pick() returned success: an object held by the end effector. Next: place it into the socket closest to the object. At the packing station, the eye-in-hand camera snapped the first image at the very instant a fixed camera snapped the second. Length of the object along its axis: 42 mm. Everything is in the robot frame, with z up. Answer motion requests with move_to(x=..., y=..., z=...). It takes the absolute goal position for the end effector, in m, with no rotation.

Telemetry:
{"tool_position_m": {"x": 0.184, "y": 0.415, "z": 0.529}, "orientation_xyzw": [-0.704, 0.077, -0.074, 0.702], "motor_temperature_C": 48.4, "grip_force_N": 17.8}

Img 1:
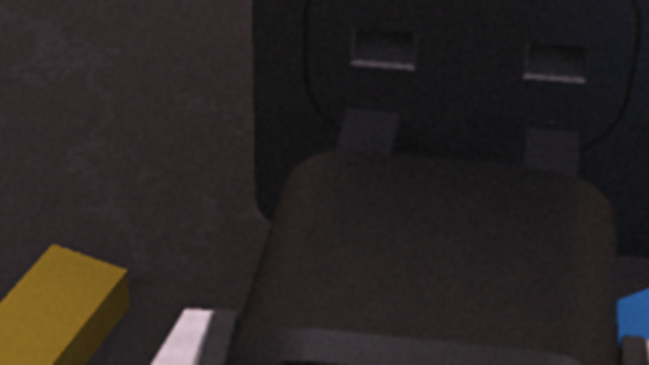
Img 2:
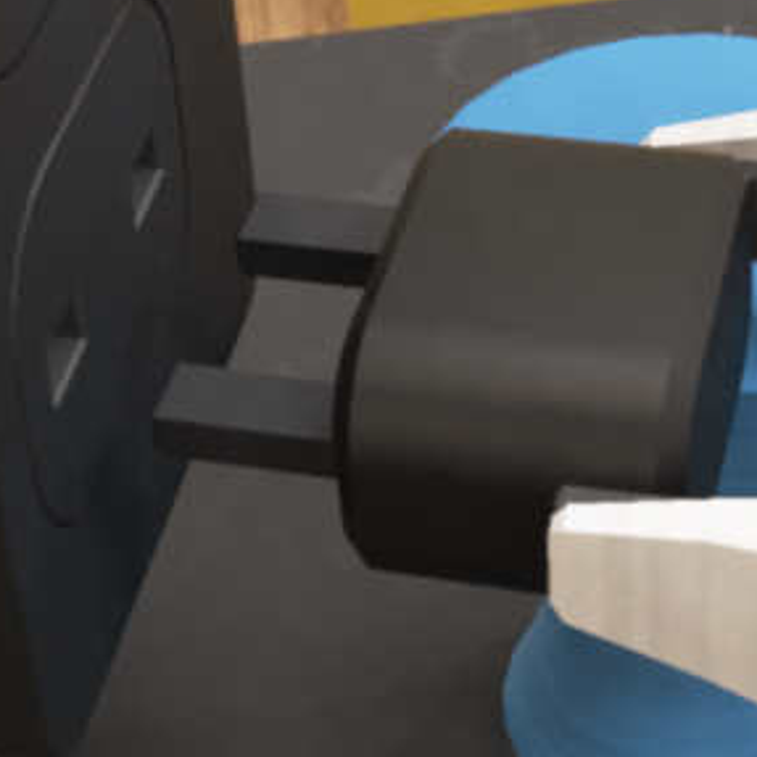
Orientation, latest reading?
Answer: [-0.704, 0.077, -0.074, 0.702]
